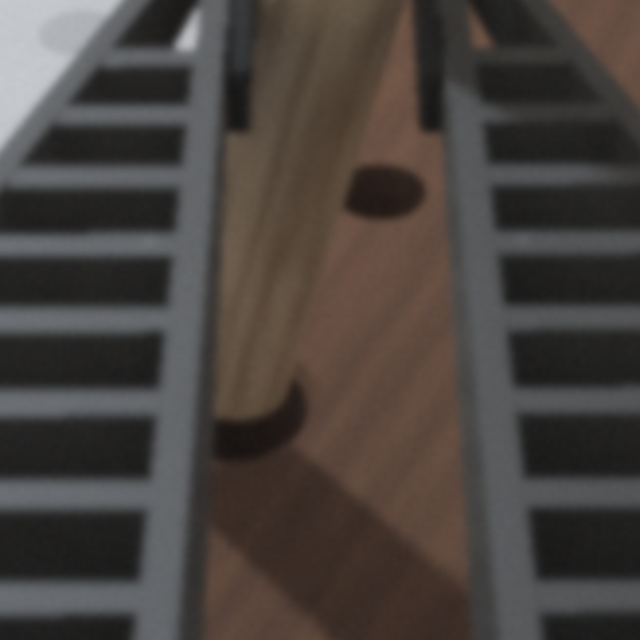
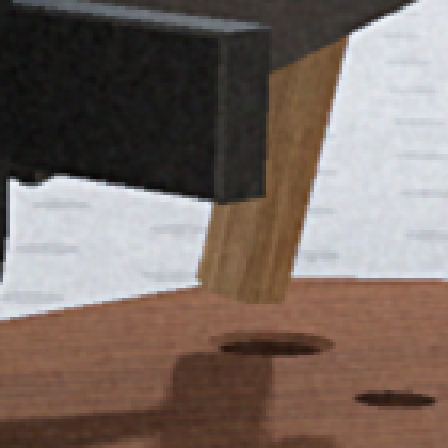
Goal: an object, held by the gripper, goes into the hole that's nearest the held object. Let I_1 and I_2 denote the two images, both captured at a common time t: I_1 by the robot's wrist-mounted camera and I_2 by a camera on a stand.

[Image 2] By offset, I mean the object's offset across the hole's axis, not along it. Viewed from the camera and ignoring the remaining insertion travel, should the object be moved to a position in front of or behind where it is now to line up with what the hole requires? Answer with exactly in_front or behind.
behind
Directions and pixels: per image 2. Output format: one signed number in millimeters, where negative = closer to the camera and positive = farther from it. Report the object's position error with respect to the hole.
-3.1
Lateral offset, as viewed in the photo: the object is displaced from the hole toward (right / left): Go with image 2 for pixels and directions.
Left
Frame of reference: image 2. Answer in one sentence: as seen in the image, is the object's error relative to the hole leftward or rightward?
Its error is leftward.
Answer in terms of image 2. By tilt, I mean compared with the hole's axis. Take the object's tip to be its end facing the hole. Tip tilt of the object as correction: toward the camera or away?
As correction, the tip should be tilted 9° toward the camera.
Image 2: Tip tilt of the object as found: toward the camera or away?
As found, the tip is tilted 9° away from the camera.
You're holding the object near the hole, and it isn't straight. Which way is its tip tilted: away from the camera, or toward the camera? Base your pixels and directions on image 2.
away
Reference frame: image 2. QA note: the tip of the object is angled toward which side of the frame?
Left
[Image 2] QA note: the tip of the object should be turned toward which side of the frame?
Right
